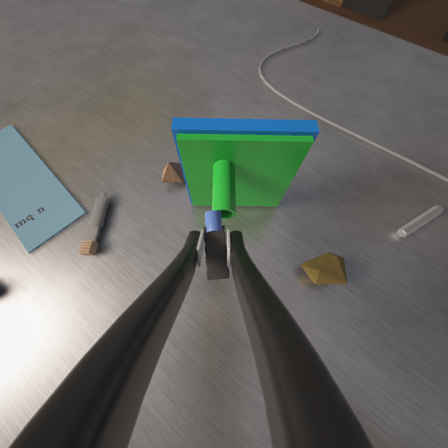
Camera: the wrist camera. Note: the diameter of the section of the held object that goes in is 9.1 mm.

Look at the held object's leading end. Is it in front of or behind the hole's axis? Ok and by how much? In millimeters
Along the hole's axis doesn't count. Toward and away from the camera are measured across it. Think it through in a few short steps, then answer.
Leading end at [212, 212], hole at [224, 214]
Gap along the axis ≈ 0.9 mm
Pushed straight in, it lands at [213, 211]
Its miss has a component of 3.3 px toward the viewer
Scale that way ≈ 0.78 px/mm
Offset = 3.3 / 0.78 = 4.2 mm
=> in front, 4.2 mm

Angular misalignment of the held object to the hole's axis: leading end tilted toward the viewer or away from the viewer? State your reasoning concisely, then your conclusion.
If it were straight, the held object would be seen about 64° from end-on
It's seen about 73° from end-on
Its back end leans 73 - 64 = 9° away from the viewer, so its leading end points toward the viewer
=> toward

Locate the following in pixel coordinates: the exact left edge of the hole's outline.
[215, 214]

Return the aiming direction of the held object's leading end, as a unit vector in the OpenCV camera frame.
[-0.09, -0.97, 0.24]

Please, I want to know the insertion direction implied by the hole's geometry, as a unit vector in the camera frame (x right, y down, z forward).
[0.00, -0.92, 0.39]
